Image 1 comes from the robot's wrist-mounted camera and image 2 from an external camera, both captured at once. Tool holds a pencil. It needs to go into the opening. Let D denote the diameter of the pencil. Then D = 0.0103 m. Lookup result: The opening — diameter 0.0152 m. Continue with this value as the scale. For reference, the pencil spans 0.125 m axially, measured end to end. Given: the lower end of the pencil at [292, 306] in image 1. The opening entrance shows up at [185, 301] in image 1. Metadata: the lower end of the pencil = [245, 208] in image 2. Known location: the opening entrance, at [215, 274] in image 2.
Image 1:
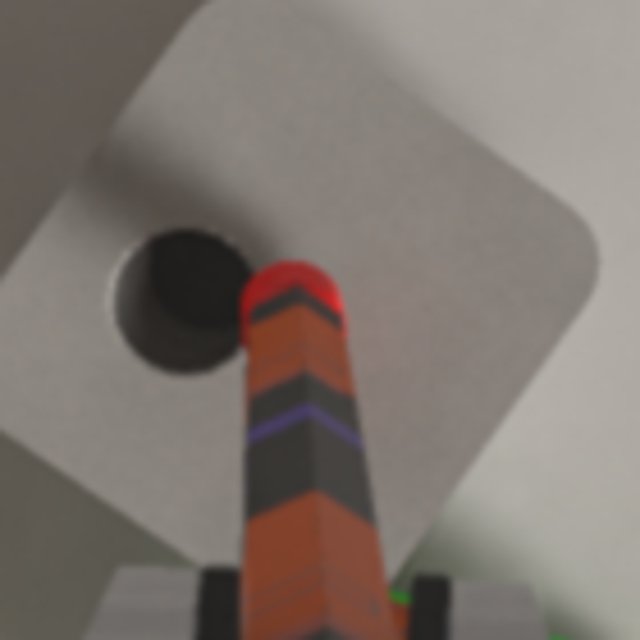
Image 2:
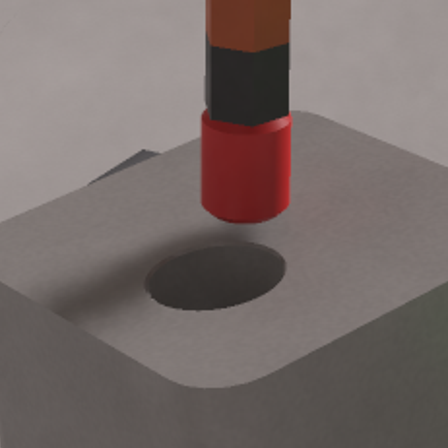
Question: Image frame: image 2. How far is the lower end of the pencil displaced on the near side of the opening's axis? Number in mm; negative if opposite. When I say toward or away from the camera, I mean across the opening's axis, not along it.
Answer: -10.3

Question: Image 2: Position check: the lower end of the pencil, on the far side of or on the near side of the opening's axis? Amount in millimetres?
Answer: 10.3 mm to the far side

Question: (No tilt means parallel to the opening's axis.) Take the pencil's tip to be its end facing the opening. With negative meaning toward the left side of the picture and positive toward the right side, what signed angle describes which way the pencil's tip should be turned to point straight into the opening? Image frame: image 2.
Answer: +7°

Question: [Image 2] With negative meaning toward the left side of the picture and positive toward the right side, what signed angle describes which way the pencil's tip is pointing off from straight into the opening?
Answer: -7°
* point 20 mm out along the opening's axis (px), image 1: [168, 322]
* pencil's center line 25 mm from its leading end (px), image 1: [296, 367]
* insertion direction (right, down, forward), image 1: [-0.09, -0.02, 1.00]
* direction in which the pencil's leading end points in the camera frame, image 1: [-0.13, -0.14, 0.98]
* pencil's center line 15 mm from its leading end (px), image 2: [246, 88]
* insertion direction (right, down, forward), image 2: [0.09, 0.94, 0.34]
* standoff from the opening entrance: 2.6 mm
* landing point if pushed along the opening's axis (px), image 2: [247, 228]
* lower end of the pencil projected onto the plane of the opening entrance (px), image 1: [292, 304]
